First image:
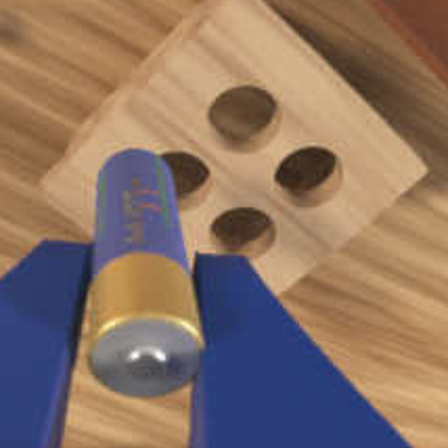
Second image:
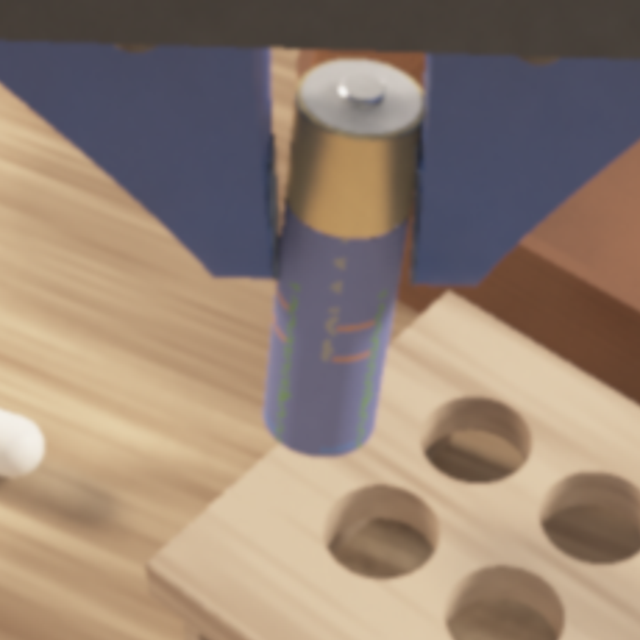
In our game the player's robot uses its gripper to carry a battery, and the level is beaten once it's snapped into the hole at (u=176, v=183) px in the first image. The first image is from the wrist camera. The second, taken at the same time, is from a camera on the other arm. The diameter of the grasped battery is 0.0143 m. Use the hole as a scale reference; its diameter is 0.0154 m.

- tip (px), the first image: (134, 182)
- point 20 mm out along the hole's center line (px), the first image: (175, 237)
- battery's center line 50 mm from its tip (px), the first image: (146, 360)
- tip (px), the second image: (319, 418)
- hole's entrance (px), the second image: (381, 531)
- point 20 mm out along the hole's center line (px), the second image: (385, 435)
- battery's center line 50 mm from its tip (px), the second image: (361, 96)
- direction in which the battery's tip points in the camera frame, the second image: [-0.11, 0.67, 0.74]
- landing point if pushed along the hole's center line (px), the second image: (319, 483)
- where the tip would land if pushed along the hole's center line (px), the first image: (139, 149)
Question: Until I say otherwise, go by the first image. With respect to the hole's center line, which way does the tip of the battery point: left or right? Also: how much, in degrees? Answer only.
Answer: left, 5 degrees
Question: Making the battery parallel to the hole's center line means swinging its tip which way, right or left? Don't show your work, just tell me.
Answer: right
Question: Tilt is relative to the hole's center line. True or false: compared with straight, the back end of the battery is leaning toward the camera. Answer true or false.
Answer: true
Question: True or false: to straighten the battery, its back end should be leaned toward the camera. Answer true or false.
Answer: false
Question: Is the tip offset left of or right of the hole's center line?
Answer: left
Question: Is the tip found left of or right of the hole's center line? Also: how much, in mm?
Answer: left, 8 mm
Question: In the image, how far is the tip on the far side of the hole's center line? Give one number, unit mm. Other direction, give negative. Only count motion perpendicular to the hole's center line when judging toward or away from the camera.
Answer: -7
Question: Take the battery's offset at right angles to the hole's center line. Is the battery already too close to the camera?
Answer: Yes
